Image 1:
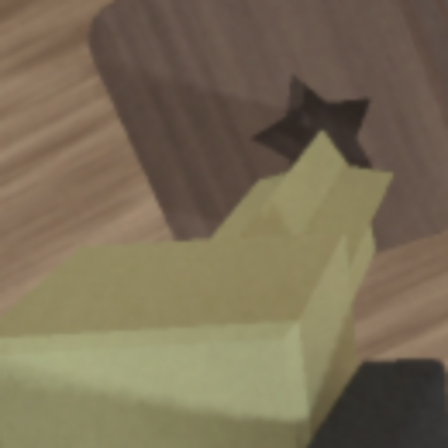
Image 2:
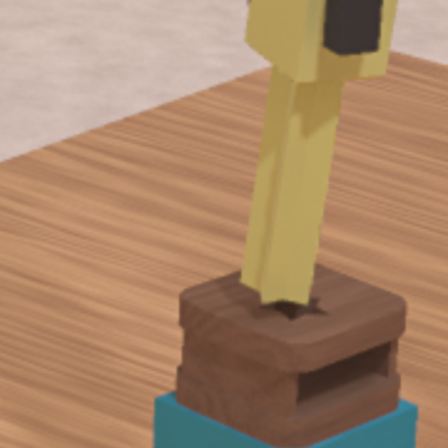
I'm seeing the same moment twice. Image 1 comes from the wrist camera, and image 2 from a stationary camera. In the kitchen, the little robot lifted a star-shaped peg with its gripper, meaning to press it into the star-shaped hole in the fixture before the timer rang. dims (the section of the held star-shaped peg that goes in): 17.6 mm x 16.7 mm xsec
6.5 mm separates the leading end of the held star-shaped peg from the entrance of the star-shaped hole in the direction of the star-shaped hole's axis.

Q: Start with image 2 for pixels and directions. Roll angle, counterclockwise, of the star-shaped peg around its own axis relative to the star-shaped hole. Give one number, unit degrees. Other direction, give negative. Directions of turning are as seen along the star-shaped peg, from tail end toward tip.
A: -17

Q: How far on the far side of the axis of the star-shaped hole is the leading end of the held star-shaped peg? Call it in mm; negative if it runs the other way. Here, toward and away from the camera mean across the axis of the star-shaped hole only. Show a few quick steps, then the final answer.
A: Image 2: tip at [278, 289], star-shaped hole at [295, 306]
Image 1: tip at [328, 197], star-shaped hole at [318, 138]
Let g be the gap along the axis, d the offset away from image 2's camera, and s the offset to the right in image 2
s ≈ -4.3 mm
In image 2 it looks 3.9 mm out along the axis: 0.93 g + 0.38 d = 3.9
In image 1 it looks 6.7 mm across the axis (down is positive): -0.94 d - 0.34 s = 6.7
Solving: g = 6.5 mm, d = -5.6 mm
=> -5.6

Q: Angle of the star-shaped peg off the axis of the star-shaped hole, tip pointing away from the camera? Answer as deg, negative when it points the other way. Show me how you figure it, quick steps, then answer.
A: Tip at [278, 289]
50 mm back along its center line: [308, 94]
If it were straight, that would be at [290, 85]
The difference has a component of 5.8 px towards the camera
At about 1.33 px/mm, that's 5.8 / 1.33 = 4.4 mm
Its tail end leans asin(4.4 / 50) = 5° that way, so its tip points away from the camera
=> 5
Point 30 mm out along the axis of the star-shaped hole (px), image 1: [245, 201]
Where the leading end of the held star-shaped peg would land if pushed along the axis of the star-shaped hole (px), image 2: [276, 314]
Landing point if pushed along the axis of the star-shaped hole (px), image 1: [341, 184]
